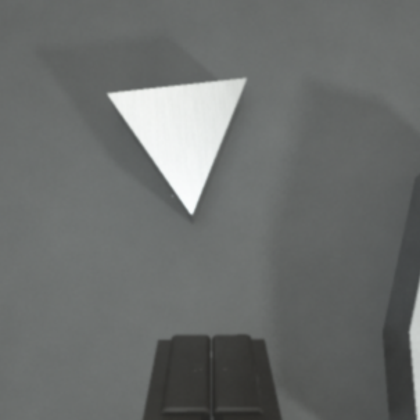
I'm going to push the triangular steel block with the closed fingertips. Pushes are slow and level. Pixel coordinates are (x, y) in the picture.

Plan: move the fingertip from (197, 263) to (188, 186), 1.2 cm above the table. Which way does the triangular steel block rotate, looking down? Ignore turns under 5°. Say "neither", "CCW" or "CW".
neither
